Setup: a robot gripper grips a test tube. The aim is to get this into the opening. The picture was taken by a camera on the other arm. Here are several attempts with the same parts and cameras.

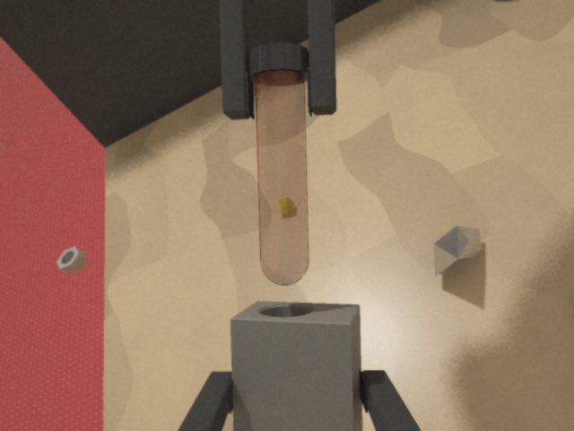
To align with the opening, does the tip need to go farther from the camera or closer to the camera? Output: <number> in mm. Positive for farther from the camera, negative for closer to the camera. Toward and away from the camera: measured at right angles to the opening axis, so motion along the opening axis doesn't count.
0
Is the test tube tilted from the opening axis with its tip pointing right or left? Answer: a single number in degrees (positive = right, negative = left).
0
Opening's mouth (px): [285, 310]
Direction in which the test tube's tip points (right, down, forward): [0.03, 1.00, 0.02]
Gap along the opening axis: 10 mm

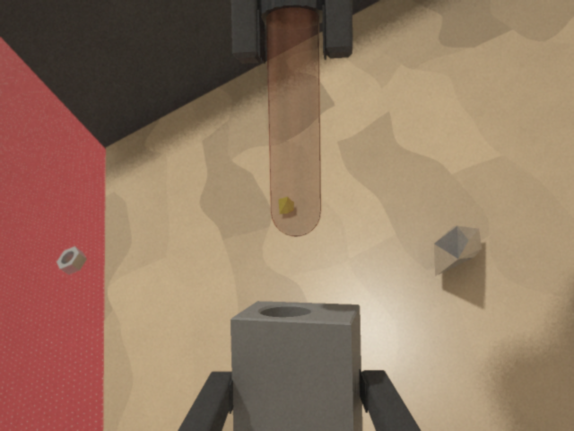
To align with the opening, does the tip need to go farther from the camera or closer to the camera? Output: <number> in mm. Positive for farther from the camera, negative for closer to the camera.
5
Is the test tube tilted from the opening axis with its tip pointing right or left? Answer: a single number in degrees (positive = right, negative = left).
0
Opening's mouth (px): [285, 310]
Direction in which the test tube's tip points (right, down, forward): [0.02, 1.00, 0.07]
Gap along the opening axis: 28 mm

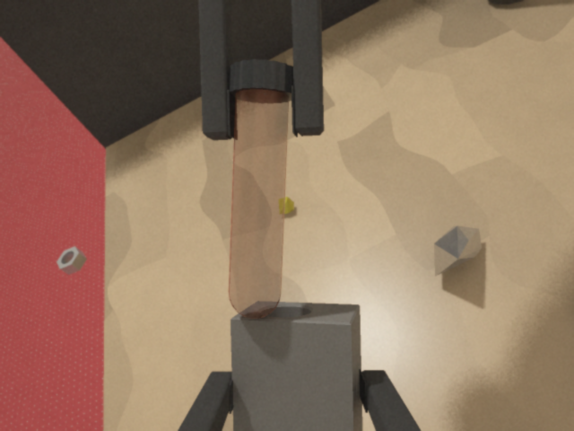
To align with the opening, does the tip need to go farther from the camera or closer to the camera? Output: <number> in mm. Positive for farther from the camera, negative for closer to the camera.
10
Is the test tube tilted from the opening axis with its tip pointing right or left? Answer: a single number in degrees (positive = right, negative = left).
-4
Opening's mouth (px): [285, 310]
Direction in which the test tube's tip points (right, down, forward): [-0.04, 1.00, 0.03]
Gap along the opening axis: 0 mm

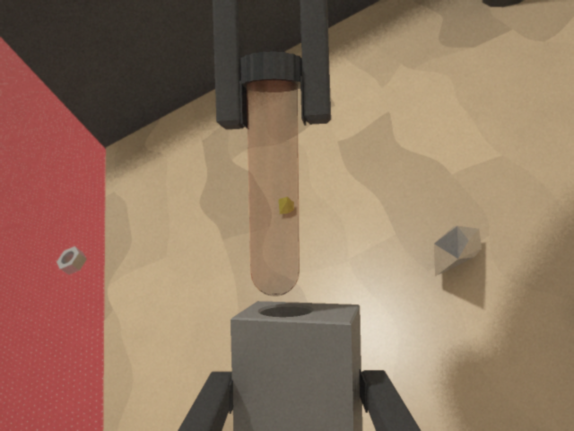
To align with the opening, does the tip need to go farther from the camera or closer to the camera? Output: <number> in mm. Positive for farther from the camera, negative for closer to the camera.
0
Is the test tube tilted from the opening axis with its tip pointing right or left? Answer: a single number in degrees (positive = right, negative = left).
-1
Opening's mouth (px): [285, 310]
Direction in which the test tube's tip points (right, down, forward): [0.01, 1.00, 0.08]
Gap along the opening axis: 6 mm

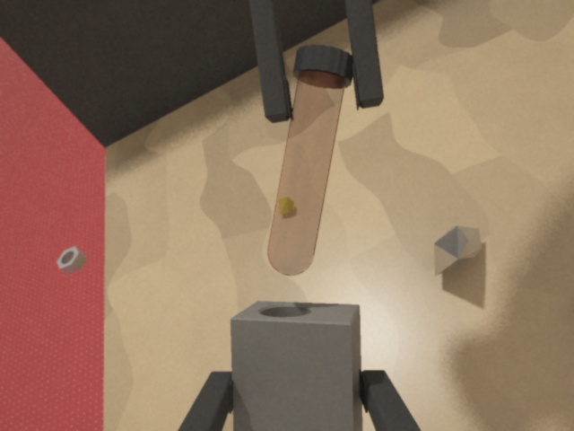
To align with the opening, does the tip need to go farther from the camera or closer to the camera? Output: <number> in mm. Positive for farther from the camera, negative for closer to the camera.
-7
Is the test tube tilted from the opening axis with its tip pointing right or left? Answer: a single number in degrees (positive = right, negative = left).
-12
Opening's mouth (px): [285, 310]
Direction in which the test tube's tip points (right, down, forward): [-0.18, 0.98, 0.02]
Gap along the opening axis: 12 mm
